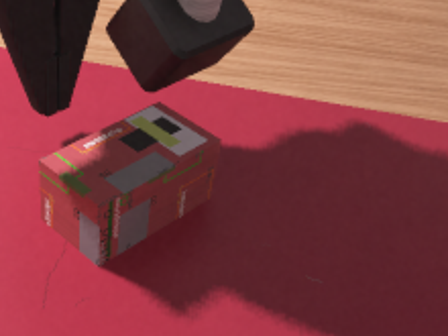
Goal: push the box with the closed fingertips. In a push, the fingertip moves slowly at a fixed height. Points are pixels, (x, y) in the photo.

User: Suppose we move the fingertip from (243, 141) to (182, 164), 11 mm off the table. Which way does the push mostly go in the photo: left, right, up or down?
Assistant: left

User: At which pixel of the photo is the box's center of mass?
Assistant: (130, 179)

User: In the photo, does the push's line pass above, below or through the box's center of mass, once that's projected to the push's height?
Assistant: Through it

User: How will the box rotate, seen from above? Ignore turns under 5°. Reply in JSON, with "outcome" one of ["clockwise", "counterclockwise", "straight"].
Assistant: {"outcome": "straight"}
